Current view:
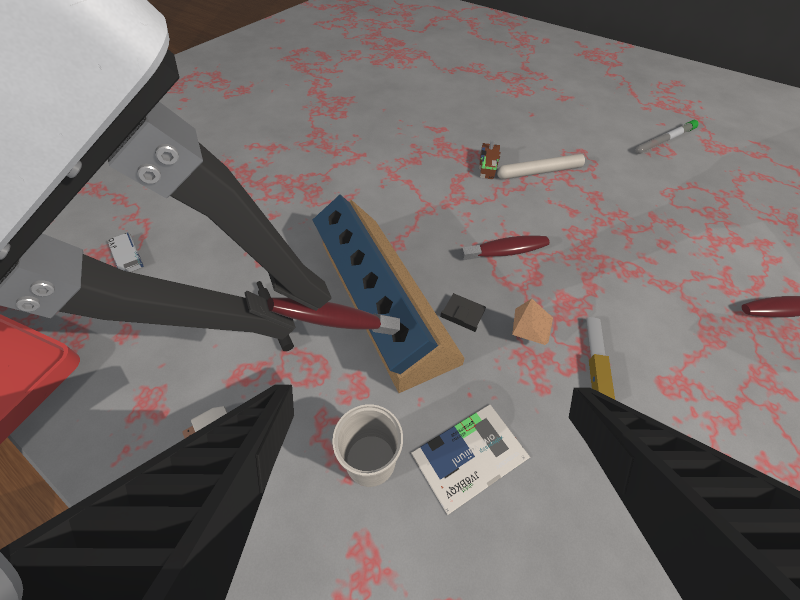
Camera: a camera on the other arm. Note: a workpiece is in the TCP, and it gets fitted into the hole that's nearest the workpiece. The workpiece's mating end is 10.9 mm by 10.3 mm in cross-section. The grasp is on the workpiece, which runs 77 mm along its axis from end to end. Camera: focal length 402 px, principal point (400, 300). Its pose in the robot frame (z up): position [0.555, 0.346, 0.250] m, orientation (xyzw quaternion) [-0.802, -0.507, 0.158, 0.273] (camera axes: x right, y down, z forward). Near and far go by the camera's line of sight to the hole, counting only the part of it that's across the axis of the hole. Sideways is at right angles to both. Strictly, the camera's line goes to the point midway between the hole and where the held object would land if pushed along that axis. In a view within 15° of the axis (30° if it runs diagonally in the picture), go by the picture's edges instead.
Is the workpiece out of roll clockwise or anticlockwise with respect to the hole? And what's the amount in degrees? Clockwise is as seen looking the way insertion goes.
Anticlockwise, 20°
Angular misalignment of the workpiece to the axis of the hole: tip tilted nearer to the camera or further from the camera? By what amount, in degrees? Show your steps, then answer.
If it were straight, the workpiece would be seen about 34° from end-on
It's seen about 50° from end-on
Its back end leans 50 - 34 = 16° further from the camera, so its tip points nearer to the camera
Final answer: Nearer, 16°
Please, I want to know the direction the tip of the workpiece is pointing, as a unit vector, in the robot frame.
[0.11, 0.80, -0.59]
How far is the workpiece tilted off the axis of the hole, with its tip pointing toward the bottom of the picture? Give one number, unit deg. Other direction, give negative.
-13
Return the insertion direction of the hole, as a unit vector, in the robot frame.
[0.00, 0.56, -0.83]
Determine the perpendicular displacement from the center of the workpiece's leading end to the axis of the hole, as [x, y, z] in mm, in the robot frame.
[1.6, -2.0, -1.3]
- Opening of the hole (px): (399, 333)
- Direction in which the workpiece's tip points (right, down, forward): [0.75, 0.17, 0.64]
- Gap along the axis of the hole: 7.5 mm
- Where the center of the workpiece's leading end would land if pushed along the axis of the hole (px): (401, 328)
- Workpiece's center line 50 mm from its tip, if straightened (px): (344, 299)
